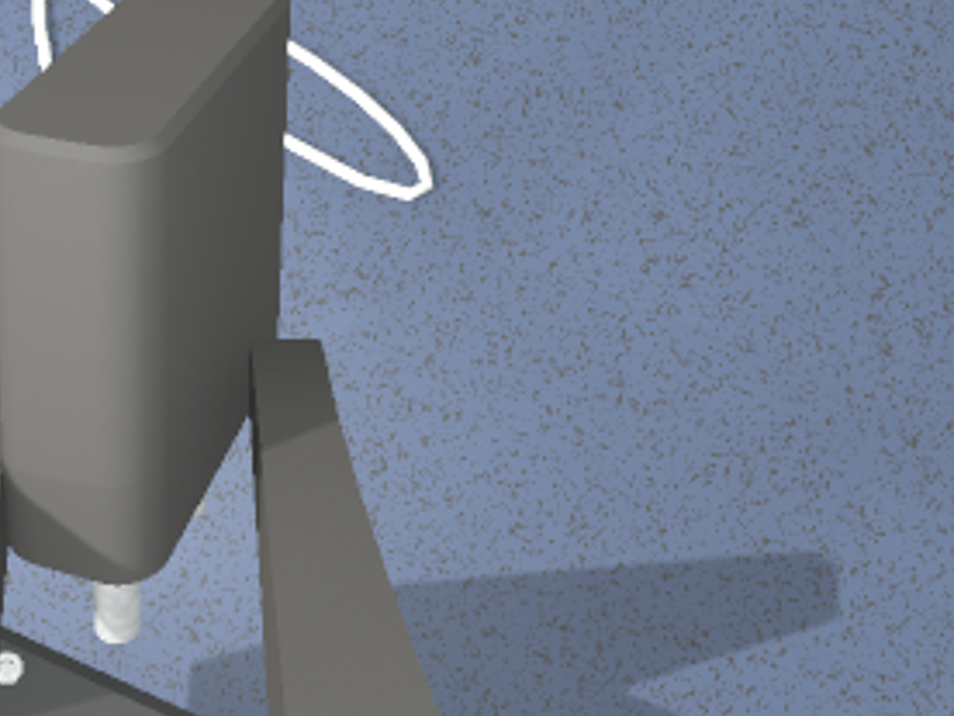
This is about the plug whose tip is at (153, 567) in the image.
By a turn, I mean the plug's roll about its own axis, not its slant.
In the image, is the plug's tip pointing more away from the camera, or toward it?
away
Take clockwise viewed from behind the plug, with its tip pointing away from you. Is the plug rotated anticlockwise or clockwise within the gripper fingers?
clockwise
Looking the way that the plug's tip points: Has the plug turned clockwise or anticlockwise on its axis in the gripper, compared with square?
clockwise
